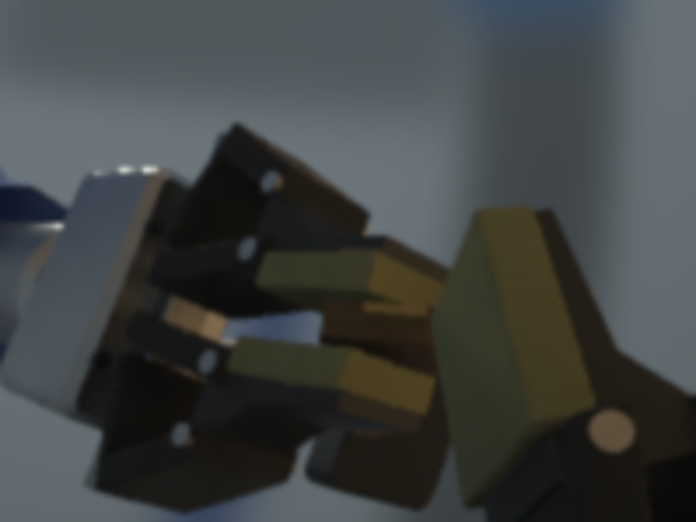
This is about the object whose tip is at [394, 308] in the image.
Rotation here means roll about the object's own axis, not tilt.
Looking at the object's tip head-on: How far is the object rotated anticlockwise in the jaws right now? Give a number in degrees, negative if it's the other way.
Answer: 7.0
